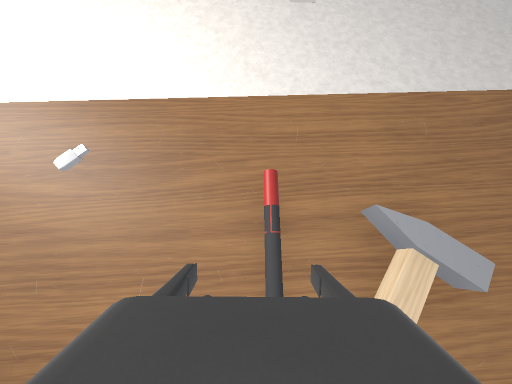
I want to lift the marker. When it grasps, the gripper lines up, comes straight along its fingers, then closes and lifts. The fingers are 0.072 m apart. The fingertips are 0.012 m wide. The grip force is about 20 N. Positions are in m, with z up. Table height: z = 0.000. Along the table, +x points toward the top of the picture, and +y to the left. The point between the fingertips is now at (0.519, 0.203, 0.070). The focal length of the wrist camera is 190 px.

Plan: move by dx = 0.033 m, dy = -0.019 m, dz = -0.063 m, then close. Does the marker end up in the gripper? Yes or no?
Yes

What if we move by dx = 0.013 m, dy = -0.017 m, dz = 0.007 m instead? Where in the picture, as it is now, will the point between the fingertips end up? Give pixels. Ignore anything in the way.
(281, 250)

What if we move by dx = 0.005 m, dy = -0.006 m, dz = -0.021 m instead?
(262, 263)
